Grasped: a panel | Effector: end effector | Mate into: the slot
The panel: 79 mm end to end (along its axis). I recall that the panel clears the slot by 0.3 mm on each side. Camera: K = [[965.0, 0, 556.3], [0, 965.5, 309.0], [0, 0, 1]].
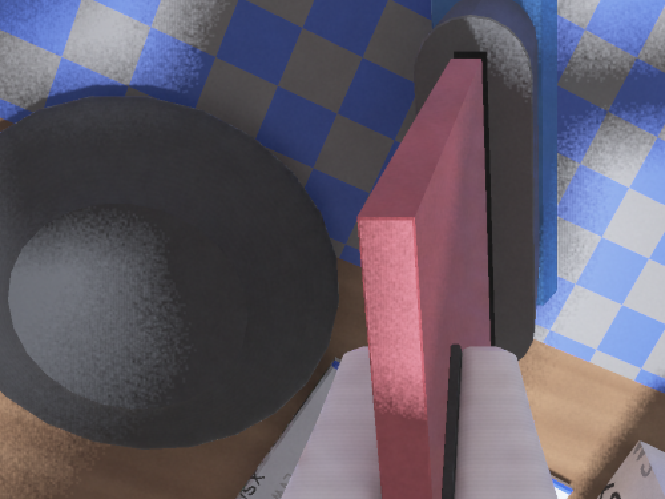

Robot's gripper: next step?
It's lined up and straight, so slide it straight in.
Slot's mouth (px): (475, 208)
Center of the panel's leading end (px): (472, 217)
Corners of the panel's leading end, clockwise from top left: (451, 58), (481, 58), (490, 356), (464, 356)
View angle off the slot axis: 19°
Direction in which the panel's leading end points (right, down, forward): [0.00, -0.41, 0.91]
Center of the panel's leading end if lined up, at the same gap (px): (473, 216)
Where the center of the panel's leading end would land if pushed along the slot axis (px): (474, 208)
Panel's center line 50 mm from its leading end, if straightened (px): (436, 348)
